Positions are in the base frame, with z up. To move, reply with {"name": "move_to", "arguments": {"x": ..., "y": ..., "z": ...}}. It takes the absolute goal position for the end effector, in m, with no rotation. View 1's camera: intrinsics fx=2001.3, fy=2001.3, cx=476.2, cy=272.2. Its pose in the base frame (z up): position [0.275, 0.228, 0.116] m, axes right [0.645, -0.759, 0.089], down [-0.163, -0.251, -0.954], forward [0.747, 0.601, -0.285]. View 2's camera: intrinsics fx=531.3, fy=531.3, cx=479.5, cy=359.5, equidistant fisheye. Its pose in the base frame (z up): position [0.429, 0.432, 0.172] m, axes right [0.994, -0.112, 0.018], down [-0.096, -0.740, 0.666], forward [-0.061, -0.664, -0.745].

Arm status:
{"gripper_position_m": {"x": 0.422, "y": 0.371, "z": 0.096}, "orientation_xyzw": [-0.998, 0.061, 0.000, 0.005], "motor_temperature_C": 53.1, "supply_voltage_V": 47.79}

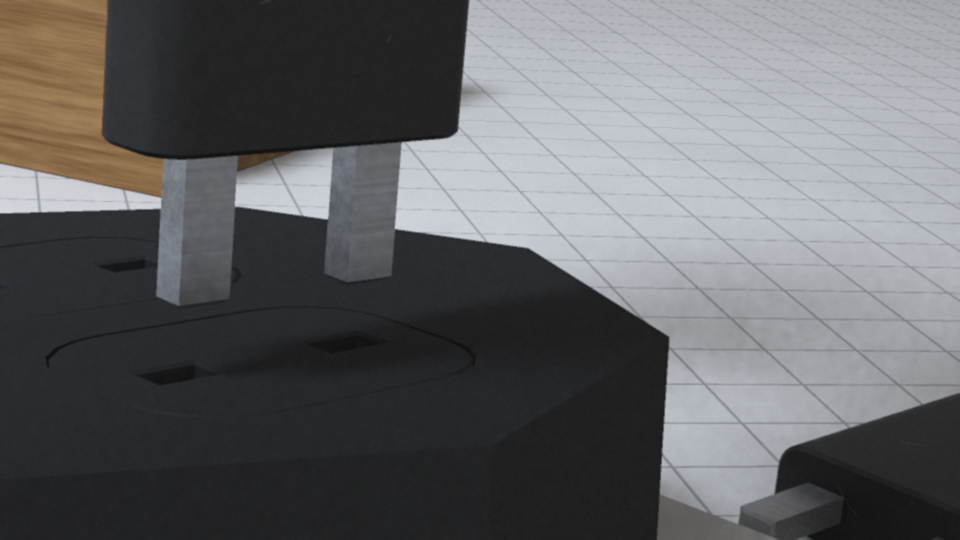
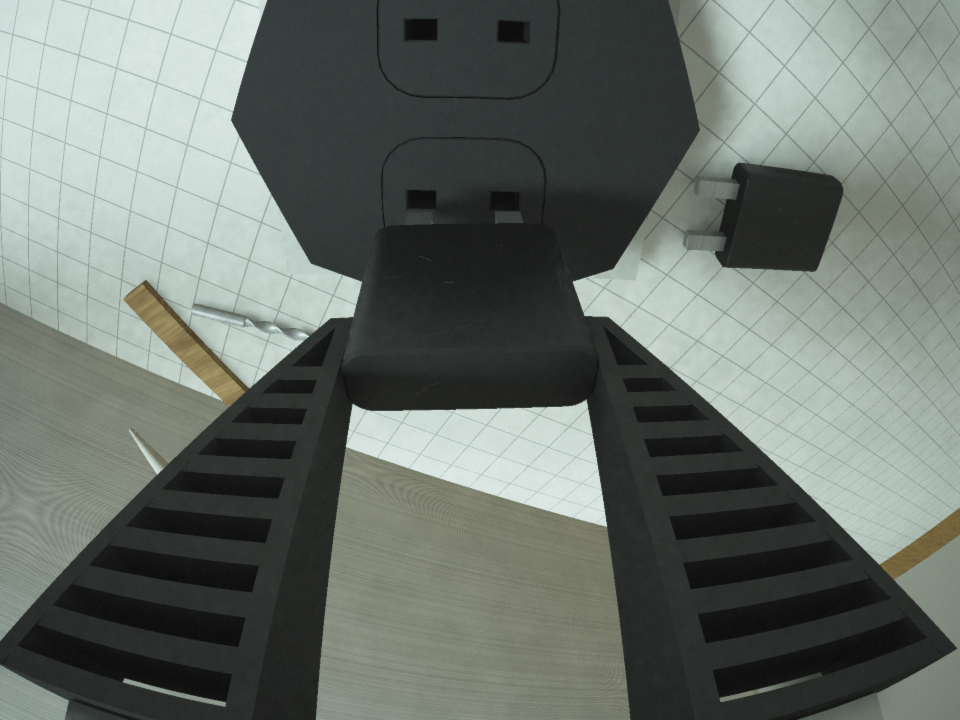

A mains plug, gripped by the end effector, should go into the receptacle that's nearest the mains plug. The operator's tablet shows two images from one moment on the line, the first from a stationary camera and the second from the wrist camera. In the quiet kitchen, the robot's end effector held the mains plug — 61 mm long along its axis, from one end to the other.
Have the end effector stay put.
{"name": "move_to", "arguments": {"x": 0.422, "y": 0.371, "z": 0.096}}
